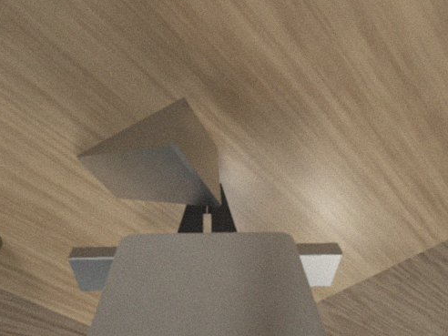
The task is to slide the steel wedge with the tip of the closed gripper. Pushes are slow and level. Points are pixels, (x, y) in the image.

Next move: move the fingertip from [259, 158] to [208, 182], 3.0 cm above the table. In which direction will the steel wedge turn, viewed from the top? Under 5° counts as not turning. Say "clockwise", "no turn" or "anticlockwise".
clockwise
